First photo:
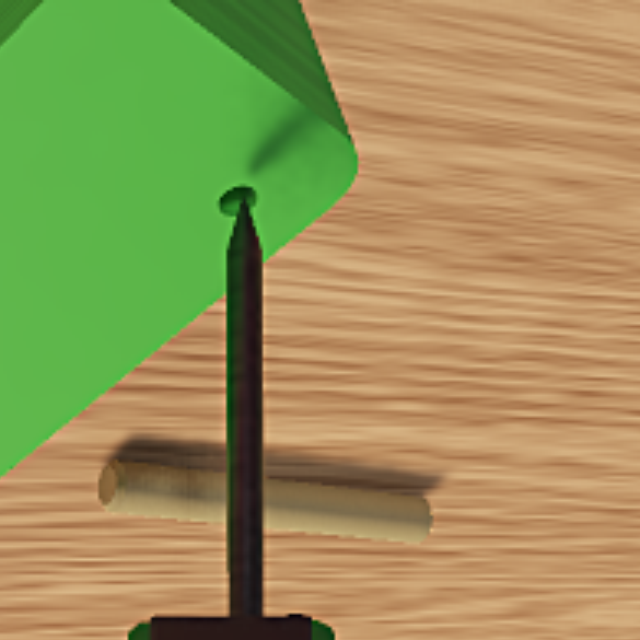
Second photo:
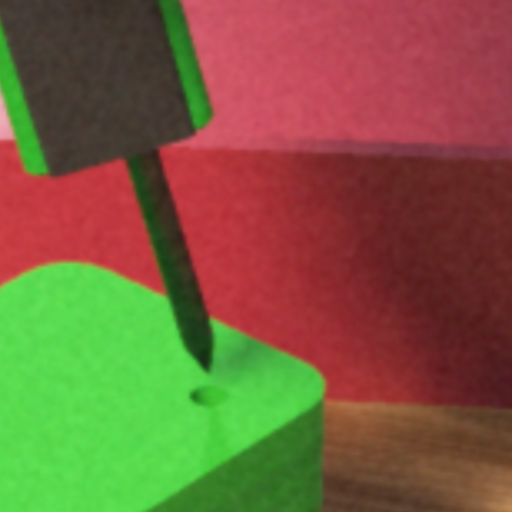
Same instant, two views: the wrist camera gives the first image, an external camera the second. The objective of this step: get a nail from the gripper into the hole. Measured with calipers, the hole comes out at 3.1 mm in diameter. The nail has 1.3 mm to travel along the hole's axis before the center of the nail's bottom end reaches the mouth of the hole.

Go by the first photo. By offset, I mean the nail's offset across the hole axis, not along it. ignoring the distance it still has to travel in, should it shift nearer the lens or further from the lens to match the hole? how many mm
further from the lens, 1.5 mm

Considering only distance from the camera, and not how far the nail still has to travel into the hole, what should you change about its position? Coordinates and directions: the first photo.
Move it farther from the camera

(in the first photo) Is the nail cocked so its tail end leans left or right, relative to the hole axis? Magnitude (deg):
left, 17°

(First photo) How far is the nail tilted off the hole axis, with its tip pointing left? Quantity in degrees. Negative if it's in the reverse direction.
-17

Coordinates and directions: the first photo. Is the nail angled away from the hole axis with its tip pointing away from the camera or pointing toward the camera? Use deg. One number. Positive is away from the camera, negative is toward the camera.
-13
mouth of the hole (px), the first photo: (238,201)
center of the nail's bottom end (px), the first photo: (244,199)
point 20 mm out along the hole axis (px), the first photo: (310,416)
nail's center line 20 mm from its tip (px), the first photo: (245,461)
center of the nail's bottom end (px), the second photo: (208,372)
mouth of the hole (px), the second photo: (209,396)
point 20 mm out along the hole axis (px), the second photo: (211,175)
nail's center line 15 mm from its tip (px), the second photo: (170,249)
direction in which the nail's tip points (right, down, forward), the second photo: [0.21, 0.67, 0.71]
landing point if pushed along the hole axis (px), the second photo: (208,385)
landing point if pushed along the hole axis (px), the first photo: (239,185)

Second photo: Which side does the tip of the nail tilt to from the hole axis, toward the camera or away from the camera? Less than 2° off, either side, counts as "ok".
away

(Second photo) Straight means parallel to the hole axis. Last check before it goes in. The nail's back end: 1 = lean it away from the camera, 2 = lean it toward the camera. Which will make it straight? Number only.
1
